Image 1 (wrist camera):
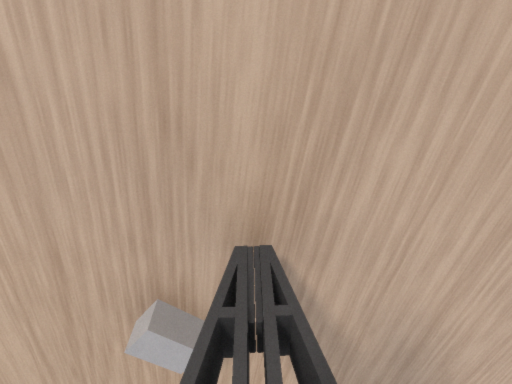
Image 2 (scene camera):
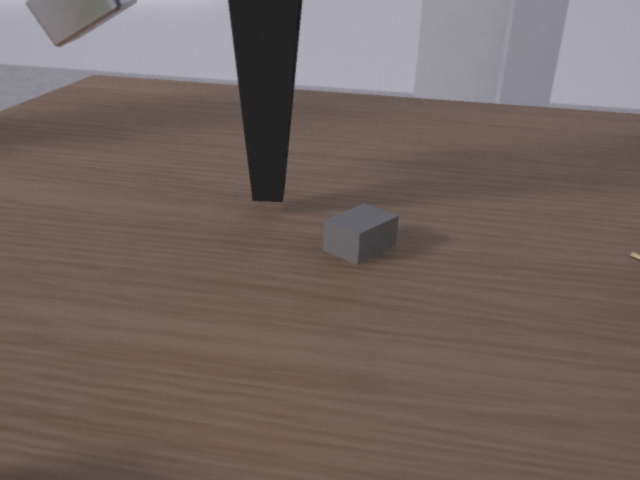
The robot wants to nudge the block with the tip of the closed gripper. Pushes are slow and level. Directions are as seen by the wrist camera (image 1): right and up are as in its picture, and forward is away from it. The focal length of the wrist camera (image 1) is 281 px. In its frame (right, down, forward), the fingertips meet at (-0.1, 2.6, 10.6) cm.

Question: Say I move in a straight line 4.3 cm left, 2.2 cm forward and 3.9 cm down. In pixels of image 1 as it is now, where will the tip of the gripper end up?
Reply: (159, 335)

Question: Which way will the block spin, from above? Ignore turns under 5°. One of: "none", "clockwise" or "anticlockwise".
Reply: anticlockwise
